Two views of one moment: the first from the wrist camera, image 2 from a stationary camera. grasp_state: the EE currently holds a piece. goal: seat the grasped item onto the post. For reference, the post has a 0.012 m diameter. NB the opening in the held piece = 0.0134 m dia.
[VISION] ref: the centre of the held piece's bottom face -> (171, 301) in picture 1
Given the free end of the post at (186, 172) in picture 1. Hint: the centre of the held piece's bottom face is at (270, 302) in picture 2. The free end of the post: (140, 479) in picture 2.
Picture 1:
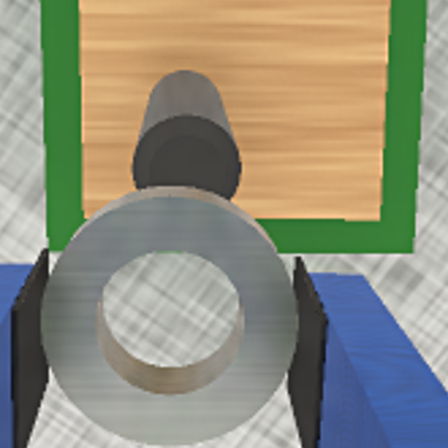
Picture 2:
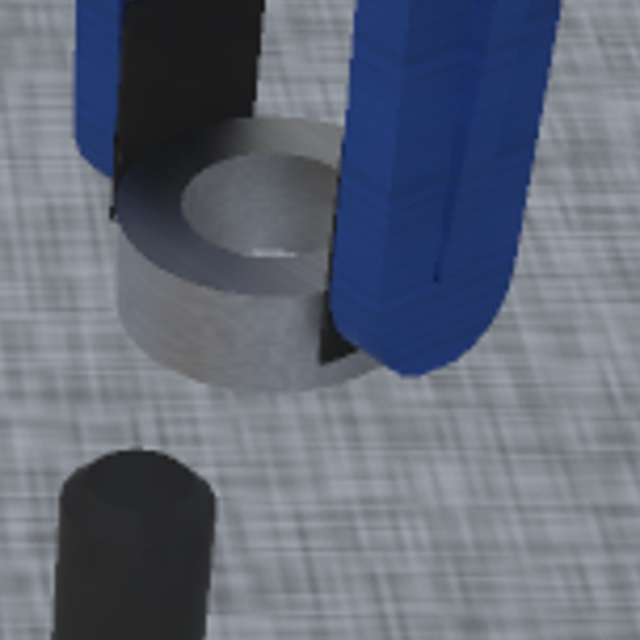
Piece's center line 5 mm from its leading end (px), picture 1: (170, 313)
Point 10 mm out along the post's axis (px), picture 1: (187, 191)
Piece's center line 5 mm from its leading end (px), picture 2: (271, 247)
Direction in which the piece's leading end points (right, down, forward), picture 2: [0.00, 0.72, 0.69]
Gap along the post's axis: 1.3 cm
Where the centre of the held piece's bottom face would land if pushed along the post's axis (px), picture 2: (256, 442)
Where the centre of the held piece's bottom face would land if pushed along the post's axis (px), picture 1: (172, 266)

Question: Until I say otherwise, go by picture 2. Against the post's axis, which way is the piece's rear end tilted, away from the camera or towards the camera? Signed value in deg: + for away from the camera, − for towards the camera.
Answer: -4

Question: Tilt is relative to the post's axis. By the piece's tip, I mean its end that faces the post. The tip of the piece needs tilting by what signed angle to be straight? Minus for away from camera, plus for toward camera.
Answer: +4°

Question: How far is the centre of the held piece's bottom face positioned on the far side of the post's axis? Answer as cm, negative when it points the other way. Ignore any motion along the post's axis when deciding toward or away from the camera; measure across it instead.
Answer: 0.6

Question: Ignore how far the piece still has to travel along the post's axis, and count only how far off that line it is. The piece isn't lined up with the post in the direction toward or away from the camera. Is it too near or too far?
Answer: Too far

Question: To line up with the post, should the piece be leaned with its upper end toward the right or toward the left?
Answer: Its upper end should be leaned toward the right.
